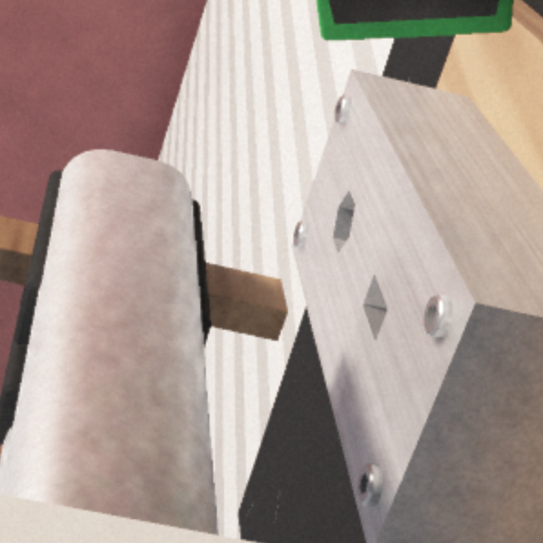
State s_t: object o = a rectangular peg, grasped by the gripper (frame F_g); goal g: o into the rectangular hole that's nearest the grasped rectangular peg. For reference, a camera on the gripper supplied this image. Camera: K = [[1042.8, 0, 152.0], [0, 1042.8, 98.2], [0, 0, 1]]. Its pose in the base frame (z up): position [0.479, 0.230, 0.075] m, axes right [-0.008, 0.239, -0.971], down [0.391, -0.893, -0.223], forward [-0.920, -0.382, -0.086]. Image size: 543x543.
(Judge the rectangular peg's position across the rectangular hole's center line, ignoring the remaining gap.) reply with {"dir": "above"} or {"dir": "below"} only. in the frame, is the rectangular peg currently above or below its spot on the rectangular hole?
{"dir": "below"}

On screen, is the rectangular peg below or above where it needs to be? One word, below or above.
below

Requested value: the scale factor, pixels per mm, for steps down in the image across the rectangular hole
7.6

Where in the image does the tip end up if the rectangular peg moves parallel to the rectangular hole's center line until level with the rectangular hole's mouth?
(360, 327)

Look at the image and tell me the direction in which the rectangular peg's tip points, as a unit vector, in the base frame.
[0.00, -0.01, -1.00]

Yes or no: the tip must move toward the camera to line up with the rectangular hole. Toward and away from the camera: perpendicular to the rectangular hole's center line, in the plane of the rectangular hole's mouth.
Yes

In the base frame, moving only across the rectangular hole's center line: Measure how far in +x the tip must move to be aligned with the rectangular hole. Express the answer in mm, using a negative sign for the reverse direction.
2.1

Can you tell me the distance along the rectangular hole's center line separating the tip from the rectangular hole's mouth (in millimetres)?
11.5

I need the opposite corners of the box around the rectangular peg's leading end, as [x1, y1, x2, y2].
[270, 278, 288, 342]

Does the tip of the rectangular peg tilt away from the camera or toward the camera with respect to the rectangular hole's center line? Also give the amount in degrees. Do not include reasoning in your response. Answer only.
0.3 deg away

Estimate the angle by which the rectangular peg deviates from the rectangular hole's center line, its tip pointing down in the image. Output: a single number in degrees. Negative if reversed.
0.4

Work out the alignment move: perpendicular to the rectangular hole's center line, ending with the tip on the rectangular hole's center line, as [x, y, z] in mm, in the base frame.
[2.1, 4.8, 0.0]

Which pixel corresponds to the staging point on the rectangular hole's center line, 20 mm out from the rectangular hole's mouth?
(229, 275)

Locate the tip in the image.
(279, 309)

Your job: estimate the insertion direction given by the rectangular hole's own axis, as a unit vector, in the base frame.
[0.00, 0.00, -1.00]

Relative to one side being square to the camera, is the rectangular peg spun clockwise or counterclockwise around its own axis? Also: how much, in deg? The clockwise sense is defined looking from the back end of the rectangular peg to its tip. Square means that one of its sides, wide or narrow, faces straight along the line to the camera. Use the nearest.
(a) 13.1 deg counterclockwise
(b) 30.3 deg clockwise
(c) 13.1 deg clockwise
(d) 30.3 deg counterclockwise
b
